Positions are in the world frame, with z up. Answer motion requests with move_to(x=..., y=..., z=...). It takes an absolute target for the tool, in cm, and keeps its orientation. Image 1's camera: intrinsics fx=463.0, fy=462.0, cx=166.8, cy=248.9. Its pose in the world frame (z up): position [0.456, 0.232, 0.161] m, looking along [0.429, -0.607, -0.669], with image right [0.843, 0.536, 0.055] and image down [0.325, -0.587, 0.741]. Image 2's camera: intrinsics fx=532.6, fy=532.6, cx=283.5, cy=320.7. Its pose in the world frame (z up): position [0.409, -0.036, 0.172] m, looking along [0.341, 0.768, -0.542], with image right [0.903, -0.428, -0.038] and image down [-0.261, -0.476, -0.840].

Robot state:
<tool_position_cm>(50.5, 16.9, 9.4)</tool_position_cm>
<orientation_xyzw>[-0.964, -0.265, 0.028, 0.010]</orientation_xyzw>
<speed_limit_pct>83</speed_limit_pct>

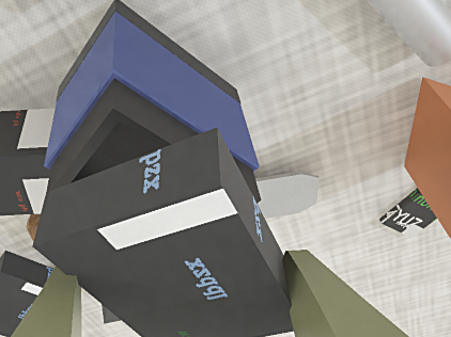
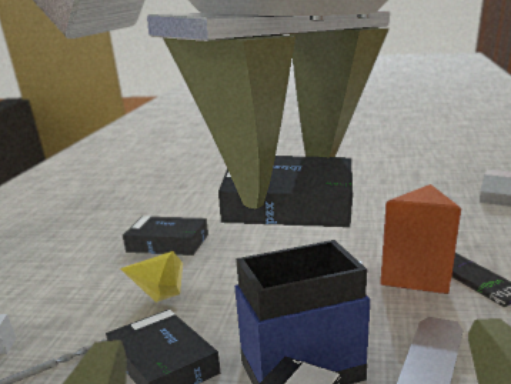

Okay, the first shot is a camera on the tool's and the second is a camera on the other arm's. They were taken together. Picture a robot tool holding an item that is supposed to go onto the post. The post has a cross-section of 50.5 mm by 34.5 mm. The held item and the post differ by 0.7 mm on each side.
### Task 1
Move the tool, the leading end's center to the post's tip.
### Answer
move_to(x=50.4, y=15.8, z=7.0)
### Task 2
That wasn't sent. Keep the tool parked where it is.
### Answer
move_to(x=50.5, y=16.9, z=9.4)
